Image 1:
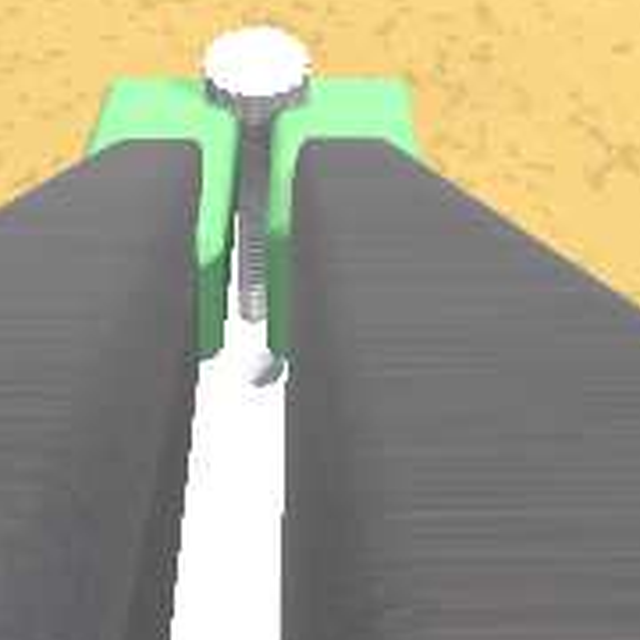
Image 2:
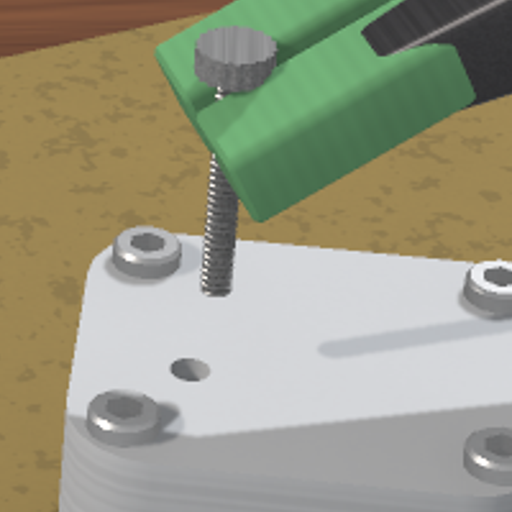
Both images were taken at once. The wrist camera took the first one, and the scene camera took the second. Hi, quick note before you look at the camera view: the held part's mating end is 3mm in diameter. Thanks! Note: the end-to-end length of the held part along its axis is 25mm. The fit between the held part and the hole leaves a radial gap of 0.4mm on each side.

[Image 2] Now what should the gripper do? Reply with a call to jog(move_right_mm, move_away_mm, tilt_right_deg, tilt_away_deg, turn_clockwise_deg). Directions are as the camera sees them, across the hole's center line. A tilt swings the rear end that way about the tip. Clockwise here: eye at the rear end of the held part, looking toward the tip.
jog(-1.6, -0.5, 1, 0, 0)
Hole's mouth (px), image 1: (260, 368)
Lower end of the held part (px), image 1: (256, 311)
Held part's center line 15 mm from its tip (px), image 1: (257, 169)
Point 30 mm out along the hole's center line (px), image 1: (255, 91)
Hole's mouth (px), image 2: (190, 369)
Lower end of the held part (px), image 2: (215, 289)
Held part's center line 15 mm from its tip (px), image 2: (227, 147)
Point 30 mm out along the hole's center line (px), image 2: (218, 88)
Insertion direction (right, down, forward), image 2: [-0.04, 0.78, 0.63]
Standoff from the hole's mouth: 9 mm
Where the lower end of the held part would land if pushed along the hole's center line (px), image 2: (207, 368)
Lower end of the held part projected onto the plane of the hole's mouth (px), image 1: (258, 384)
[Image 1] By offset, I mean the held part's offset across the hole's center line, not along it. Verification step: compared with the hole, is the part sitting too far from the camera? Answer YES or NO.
NO
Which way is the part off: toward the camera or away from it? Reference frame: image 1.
Toward the camera, 2 mm.
